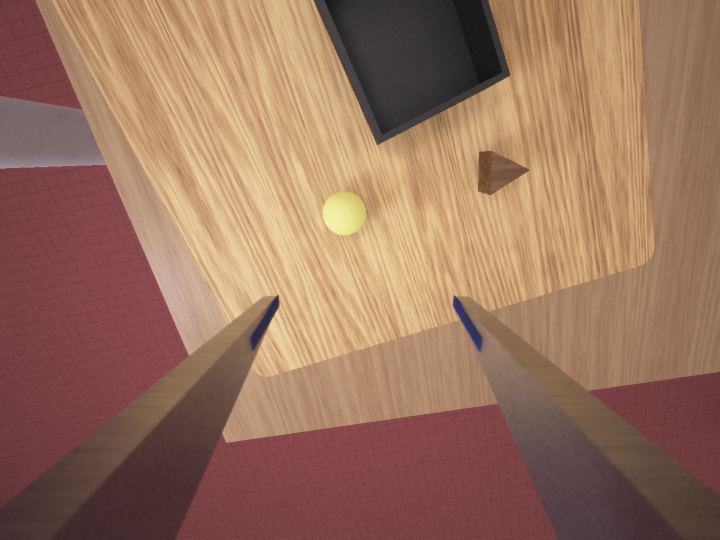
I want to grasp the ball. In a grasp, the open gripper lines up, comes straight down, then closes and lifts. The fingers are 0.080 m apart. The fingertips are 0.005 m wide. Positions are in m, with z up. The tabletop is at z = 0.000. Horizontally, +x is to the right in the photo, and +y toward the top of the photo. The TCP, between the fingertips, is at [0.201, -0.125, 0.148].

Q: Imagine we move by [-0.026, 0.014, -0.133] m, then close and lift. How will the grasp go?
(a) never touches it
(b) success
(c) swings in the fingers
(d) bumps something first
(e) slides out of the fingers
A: b

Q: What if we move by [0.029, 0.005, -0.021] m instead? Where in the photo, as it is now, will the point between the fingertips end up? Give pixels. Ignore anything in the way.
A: [421, 274]

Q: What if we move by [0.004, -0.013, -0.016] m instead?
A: [373, 309]

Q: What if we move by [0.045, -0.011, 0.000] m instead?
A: [461, 322]

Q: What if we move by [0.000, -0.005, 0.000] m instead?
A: [365, 309]

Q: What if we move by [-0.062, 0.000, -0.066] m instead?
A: [271, 257]

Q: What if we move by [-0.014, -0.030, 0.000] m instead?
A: [336, 355]

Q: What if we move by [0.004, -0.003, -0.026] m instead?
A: [374, 286]

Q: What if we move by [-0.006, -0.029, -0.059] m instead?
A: [355, 303]
